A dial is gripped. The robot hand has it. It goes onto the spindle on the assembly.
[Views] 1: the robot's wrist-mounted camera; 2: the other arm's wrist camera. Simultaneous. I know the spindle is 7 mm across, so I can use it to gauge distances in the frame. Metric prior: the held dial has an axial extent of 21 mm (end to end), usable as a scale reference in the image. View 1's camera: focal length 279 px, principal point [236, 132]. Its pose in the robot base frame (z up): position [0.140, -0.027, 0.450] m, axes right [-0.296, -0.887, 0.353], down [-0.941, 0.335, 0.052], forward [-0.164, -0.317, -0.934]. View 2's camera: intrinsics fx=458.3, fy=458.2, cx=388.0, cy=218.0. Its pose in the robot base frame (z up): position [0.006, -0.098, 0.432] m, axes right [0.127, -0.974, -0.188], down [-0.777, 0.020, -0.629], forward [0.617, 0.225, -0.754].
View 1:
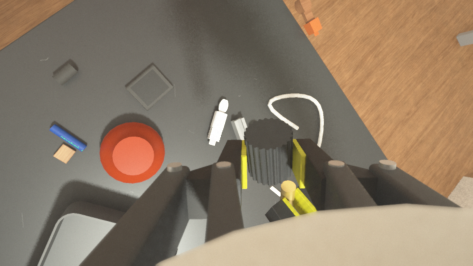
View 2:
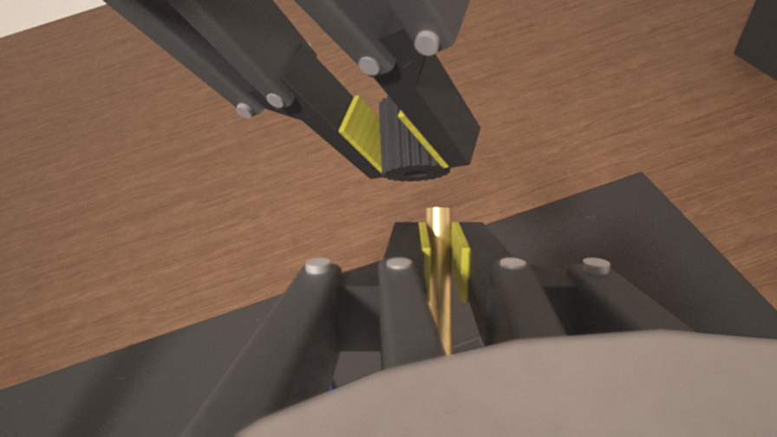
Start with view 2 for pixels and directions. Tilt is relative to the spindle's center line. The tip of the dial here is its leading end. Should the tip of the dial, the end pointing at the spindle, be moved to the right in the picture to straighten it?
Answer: No
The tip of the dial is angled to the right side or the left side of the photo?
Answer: It is angled to the right side.
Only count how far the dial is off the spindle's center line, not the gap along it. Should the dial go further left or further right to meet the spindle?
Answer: right
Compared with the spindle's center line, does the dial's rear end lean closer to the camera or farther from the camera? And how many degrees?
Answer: 2.9° farther
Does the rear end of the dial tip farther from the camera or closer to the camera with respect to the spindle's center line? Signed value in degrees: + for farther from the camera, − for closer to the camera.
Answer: 2.9
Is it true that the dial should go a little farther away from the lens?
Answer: No
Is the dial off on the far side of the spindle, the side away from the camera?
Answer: Yes
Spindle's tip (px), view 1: [288, 186]
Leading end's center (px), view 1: [270, 168]
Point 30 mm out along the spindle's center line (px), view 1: [293, 139]
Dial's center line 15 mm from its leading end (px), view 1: [268, 144]
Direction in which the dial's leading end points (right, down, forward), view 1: [0.12, 0.76, 0.64]
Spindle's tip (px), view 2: [438, 208]
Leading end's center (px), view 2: [416, 173]
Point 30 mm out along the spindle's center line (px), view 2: [437, 102]
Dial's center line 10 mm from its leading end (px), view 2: [414, 140]
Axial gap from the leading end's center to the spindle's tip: 11.0 mm
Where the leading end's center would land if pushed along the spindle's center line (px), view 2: [416, 211]
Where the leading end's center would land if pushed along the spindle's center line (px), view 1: [269, 184]
